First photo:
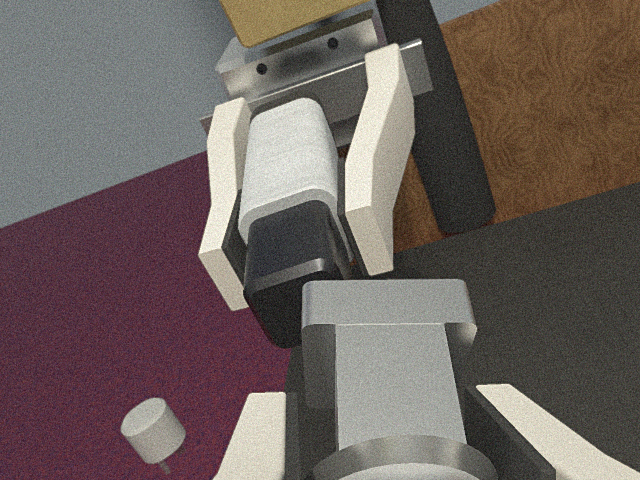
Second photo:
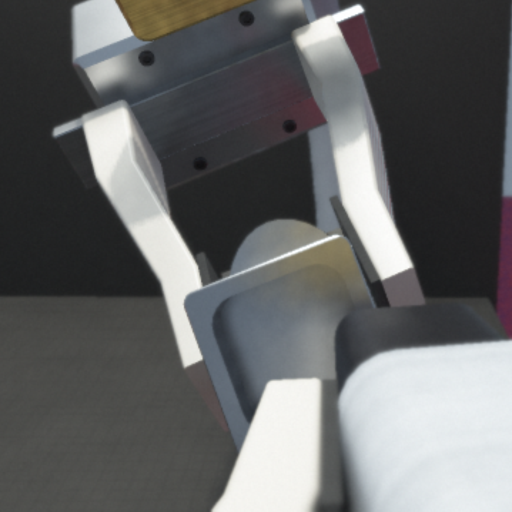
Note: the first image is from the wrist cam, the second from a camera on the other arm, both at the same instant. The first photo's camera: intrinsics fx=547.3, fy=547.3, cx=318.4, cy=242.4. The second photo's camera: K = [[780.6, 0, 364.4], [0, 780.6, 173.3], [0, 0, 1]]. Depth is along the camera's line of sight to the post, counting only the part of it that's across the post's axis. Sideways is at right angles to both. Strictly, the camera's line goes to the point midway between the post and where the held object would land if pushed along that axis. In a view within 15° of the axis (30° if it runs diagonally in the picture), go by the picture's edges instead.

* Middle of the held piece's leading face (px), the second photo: (294, 347)
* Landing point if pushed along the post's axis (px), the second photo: (300, 375)
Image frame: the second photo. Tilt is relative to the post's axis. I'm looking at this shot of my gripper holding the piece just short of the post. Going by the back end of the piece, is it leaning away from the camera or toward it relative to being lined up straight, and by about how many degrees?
Away from the camera, 12.4°
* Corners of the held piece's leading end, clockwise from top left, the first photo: (301, 279), (468, 277), (443, 365), (307, 367)
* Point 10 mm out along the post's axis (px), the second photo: (396, 355)
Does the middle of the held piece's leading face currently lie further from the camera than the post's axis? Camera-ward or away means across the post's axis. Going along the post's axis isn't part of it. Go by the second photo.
No
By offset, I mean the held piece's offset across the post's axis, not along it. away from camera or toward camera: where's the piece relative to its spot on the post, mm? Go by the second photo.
toward camera, 7.1 mm
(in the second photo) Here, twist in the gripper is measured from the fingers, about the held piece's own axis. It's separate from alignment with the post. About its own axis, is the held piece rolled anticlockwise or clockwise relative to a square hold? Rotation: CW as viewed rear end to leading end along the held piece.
Anticlockwise
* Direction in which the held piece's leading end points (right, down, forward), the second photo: [0.01, -0.09, -1.00]
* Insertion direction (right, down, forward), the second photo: [0.15, 0.09, -0.98]
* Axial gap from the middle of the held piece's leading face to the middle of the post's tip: 14.6 mm
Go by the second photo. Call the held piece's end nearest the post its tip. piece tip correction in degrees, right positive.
3.5
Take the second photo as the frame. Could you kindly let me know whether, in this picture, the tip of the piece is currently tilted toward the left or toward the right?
The tip is tilted toward the left.
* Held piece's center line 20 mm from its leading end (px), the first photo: (387, 414)
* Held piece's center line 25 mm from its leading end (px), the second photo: (303, 331)
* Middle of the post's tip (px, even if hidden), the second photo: (407, 374)
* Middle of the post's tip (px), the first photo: (302, 311)
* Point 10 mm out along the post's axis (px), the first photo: (304, 340)
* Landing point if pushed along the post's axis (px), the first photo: (370, 285)
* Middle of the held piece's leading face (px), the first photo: (379, 327)
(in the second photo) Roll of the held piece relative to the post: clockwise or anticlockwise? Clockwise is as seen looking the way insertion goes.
Clockwise
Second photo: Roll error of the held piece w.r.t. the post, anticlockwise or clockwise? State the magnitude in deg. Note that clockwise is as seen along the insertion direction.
Clockwise, 18.6 deg
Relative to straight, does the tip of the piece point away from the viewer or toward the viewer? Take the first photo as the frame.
toward
